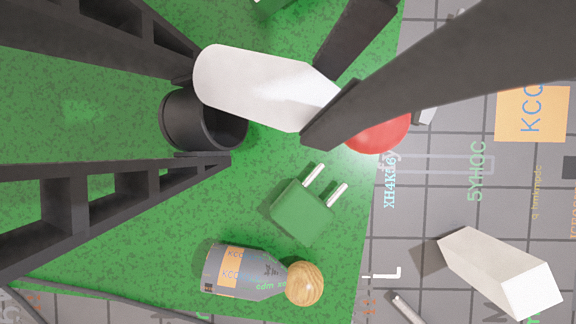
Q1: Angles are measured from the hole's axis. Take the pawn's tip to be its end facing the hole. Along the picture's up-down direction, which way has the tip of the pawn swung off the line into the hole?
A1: Upward
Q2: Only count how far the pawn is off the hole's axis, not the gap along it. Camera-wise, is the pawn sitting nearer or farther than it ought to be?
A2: nearer
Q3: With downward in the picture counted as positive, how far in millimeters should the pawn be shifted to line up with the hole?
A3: +14 mm
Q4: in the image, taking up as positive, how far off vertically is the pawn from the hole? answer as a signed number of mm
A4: +14 mm
